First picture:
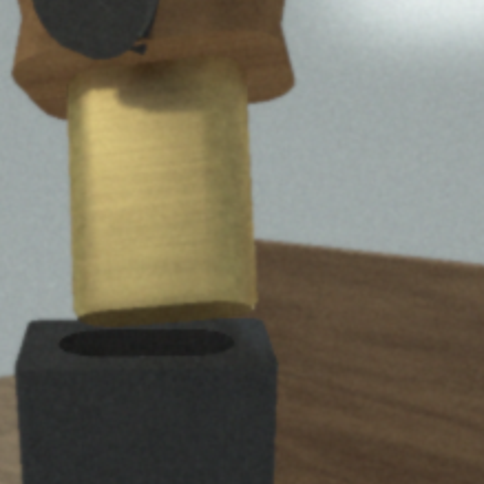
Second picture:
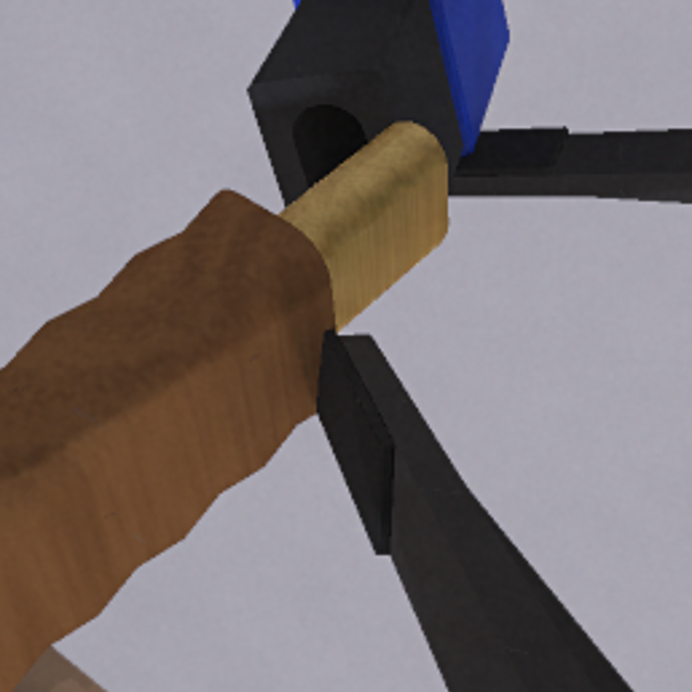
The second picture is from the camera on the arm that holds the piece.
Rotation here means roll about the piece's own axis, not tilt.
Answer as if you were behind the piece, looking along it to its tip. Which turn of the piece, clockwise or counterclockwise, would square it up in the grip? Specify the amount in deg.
Clockwise, 17°

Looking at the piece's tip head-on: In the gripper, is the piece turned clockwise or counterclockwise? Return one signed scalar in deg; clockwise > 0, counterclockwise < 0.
+17

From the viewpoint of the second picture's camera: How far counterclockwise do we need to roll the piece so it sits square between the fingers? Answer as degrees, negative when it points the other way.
-17

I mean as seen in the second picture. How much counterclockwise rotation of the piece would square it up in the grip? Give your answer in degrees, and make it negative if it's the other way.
-17
